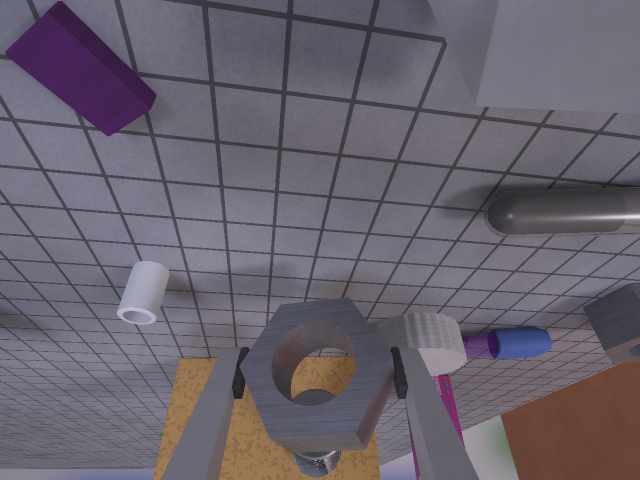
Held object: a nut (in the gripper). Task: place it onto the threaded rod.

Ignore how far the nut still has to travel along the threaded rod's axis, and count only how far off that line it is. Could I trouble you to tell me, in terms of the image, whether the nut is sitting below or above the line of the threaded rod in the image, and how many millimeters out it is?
Above, 7.5 mm

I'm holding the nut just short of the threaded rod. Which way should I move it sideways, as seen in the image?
Left.

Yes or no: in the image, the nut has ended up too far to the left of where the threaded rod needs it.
No

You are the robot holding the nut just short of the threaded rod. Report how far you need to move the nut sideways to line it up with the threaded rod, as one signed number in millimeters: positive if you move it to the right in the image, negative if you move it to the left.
-4.1 mm

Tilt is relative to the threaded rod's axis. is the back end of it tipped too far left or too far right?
left

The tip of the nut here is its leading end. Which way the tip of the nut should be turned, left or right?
It should be turned to the left.

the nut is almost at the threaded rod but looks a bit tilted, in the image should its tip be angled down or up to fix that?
its tip should be angled up.

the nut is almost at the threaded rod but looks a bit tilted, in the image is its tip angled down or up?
its tip is angled down.

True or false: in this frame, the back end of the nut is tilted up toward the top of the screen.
True
